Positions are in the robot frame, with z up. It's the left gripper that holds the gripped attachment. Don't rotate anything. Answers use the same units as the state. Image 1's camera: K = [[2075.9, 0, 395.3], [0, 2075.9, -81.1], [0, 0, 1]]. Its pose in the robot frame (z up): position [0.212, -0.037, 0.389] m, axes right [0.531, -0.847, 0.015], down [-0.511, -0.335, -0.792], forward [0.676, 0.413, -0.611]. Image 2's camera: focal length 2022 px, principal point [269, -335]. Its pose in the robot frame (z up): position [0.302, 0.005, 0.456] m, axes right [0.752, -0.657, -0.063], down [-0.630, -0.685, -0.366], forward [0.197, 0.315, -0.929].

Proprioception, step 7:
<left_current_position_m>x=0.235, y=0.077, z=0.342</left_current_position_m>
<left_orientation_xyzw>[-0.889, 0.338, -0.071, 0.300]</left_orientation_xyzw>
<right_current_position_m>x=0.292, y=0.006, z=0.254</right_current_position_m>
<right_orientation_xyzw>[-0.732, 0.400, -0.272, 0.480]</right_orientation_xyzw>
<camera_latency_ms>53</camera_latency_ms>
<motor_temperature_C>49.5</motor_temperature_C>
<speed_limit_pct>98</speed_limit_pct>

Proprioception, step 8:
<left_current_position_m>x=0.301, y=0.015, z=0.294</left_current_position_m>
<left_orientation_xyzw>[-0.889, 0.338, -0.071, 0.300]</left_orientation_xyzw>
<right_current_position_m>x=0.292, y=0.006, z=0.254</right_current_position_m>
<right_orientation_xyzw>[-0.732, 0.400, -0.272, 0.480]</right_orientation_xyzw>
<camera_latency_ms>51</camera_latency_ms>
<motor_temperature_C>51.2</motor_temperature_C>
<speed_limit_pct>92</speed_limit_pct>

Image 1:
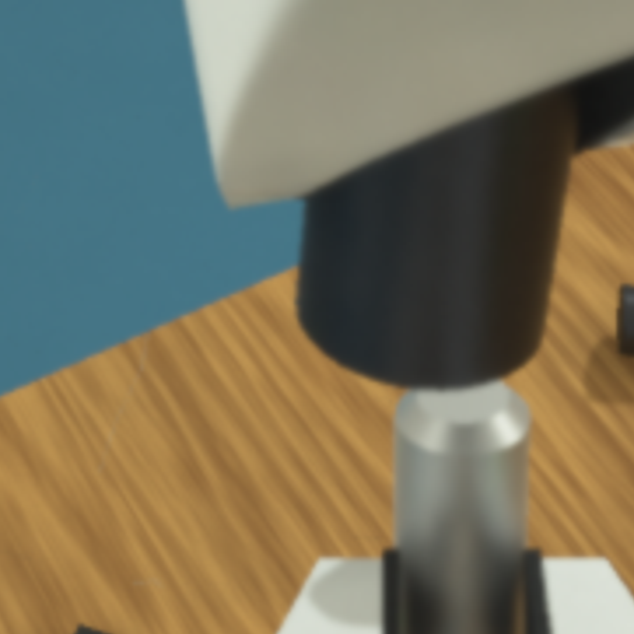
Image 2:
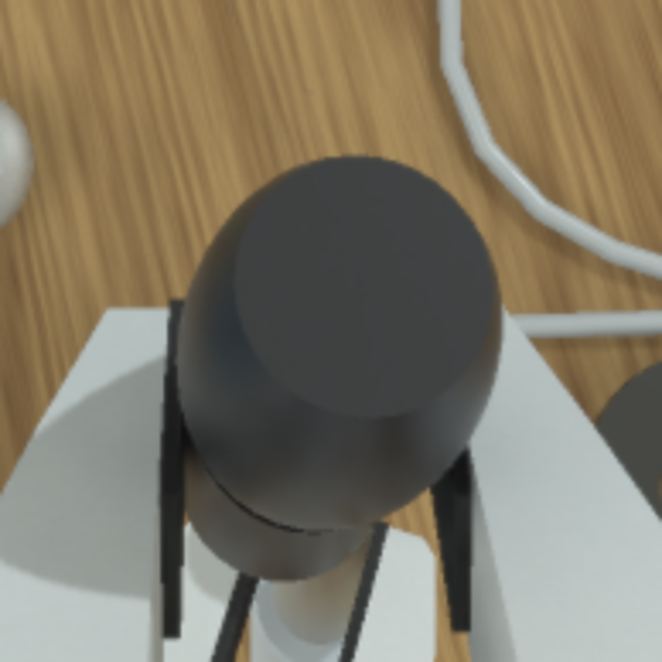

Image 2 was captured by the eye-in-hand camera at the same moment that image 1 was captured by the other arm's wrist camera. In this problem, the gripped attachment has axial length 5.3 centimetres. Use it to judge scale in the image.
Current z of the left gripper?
0.294 m

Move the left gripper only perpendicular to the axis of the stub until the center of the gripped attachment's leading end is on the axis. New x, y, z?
x=0.308, y=0.015, z=0.292
